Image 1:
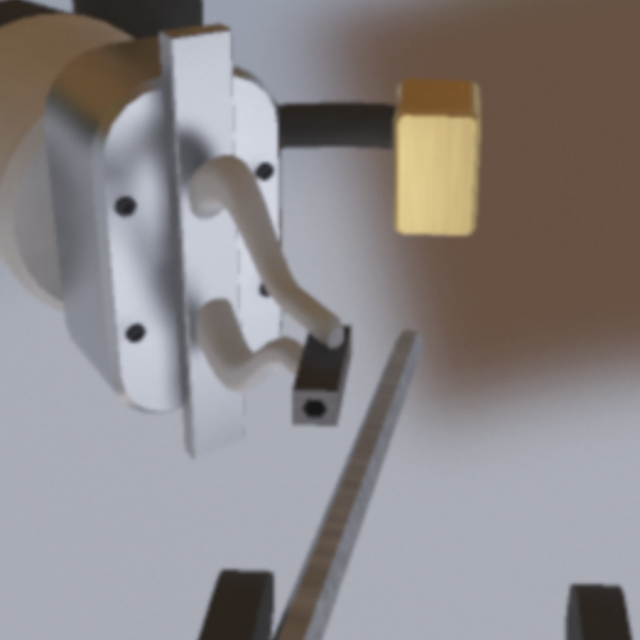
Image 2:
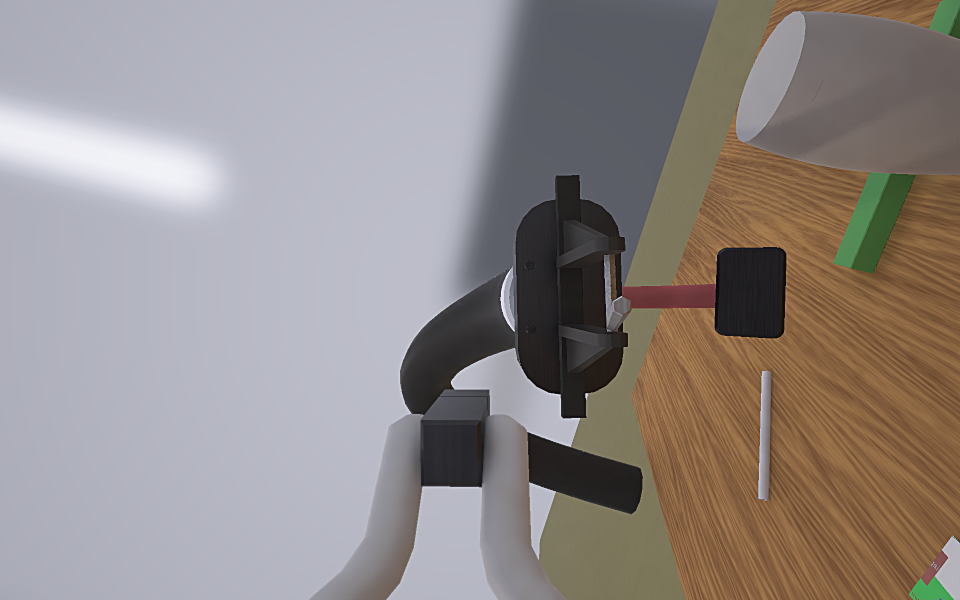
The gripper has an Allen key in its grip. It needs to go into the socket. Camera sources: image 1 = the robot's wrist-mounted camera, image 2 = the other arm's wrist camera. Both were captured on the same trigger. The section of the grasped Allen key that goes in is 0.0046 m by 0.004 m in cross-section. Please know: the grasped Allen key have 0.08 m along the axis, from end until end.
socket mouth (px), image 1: (314, 408)
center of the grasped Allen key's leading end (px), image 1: (410, 341)
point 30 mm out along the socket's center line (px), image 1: (287, 522)
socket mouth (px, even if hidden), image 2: (467, 414)
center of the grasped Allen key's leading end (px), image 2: (621, 306)
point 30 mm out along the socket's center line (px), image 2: (479, 386)
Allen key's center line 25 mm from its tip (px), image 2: (617, 314)
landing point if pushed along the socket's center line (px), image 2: (653, 306)
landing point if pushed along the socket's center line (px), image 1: (418, 262)
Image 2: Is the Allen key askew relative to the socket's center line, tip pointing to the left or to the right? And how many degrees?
9° left
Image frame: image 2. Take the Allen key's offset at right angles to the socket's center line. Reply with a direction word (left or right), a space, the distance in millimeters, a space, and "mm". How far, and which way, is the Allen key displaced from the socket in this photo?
right 32.7 mm
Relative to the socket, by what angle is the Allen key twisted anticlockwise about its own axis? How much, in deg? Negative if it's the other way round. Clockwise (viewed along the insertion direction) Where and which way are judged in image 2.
-1
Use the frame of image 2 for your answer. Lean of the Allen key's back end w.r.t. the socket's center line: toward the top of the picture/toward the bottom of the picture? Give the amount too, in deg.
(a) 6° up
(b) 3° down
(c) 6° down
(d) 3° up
c
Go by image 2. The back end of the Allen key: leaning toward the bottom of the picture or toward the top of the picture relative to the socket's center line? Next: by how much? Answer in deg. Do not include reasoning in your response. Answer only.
6° down
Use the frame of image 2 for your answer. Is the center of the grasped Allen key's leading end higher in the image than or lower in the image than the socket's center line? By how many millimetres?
19.4 mm higher
